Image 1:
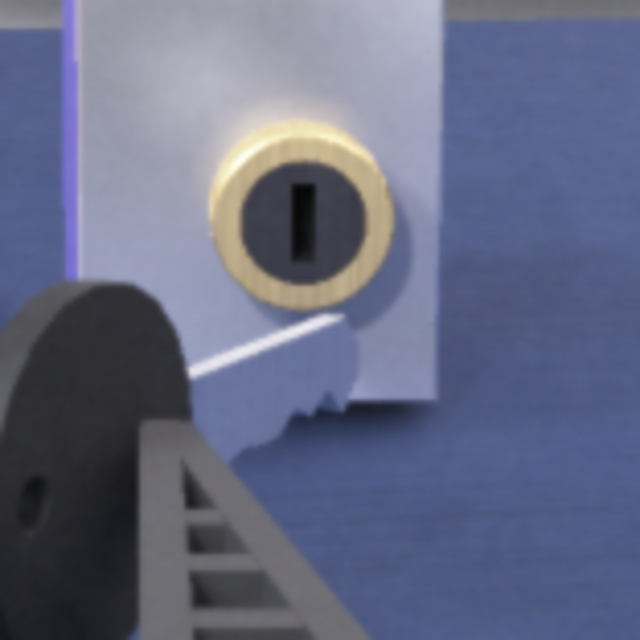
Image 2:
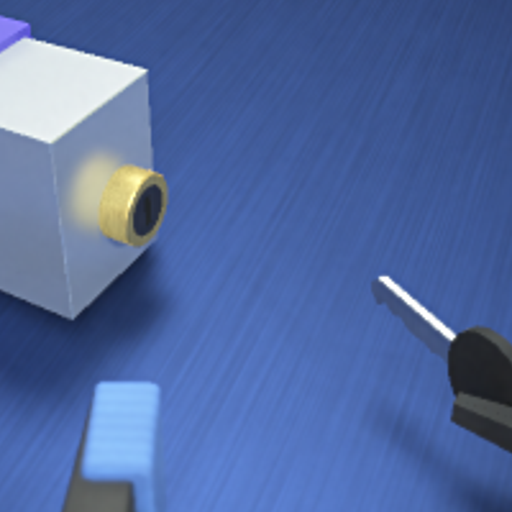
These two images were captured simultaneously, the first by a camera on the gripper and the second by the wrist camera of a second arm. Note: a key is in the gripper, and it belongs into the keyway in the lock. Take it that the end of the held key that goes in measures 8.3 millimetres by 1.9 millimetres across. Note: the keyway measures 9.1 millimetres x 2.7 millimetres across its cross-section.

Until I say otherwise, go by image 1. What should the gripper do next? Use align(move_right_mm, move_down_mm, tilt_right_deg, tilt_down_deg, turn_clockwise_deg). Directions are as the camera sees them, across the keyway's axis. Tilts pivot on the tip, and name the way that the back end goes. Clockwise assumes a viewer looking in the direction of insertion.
align(0.4, 0.8, 30, 1, 0)
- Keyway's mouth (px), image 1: (303, 222)
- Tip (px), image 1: (349, 357)
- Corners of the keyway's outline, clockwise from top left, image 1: (291, 183), (315, 183), (314, 262), (290, 262)
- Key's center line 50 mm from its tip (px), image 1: (29, 496)
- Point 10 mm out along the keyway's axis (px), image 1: (309, 240)
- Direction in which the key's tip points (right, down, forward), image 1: [0.50, -0.13, 0.86]
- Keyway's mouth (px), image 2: (147, 210)
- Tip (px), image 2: (374, 284)
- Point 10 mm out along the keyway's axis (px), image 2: (179, 221)
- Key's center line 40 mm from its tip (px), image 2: (481, 377)
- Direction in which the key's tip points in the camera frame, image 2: [-0.52, -0.45, 0.73]
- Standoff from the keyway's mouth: 65 mm
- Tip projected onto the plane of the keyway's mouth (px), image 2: (146, 208)
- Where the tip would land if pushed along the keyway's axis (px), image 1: (299, 215)
